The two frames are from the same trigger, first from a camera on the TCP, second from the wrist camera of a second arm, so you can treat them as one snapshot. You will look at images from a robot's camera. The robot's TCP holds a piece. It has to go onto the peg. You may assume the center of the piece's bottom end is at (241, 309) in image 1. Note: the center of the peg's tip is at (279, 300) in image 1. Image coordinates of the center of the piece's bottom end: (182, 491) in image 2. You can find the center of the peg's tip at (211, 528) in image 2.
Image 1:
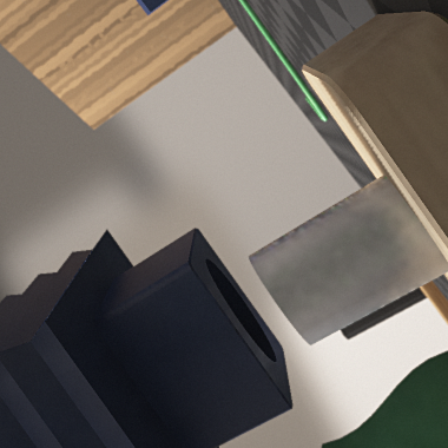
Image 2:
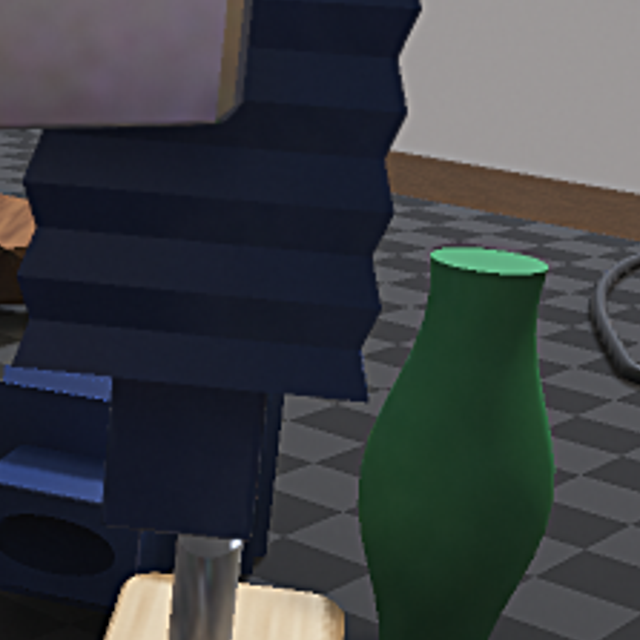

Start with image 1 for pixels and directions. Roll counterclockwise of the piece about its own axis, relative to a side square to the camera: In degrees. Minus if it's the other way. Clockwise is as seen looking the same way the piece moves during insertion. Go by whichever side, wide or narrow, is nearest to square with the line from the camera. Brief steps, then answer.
Across its leading end, its midline runs from (193, 242) to (288, 376)
Square to the camera, that would run from (199, 235) to (288, 394)
So it's rolled about 25° clockwise
So: -25

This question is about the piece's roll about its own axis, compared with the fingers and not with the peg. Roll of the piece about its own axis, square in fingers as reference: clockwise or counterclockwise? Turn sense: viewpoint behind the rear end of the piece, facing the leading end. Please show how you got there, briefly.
Across its leading end, its midline runs from (193, 242) to (288, 376)
Square in the fingers, that would run from (193, 254) to (284, 359)
So it's rolled about 16° counterclockwise
So: Counterclockwise

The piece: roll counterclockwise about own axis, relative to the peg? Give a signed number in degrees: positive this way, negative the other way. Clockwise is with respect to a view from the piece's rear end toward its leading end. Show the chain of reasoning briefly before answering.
Across its leading end, its midline runs from (193, 242) to (288, 376)
Matched to the peg, that would run from (192, 243) to (288, 374)
So it's rolled about 2° counterclockwise
So: 2

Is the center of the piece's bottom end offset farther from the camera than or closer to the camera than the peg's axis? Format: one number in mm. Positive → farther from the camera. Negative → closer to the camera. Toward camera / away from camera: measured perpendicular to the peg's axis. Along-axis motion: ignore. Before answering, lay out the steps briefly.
Image 1: leading end at (241, 309), peg at (279, 300)
Image 2: leading end at (182, 491), peg at (211, 528)
Let g be the gap along the axis, d the offset away from image 1's camera, and s the offset downward in image 1
s ≈ -1.9 mm
In image 1 it looks 6.7 mm out along the axis: 0.98 g - 0.19 d = 6.7
In image 2 it looks -4.0 mm across the axis (right is positive): 0.91 d - 0.42 s = -4.0
Solving: g = 5.8 mm, d = -5.3 mm
So: -5.3
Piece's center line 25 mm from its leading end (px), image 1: (129, 373)
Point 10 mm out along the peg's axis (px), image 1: (234, 326)
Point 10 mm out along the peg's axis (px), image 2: (219, 452)
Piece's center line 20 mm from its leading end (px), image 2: (197, 333)
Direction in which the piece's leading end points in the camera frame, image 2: [-0.06, 0.94, 0.32]
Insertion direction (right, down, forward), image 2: [-0.06, 0.94, 0.32]
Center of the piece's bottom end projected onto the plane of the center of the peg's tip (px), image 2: (178, 536)
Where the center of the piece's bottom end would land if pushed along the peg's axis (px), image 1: (269, 293)

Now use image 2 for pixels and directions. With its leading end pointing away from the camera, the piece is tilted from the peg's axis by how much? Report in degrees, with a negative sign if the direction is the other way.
0
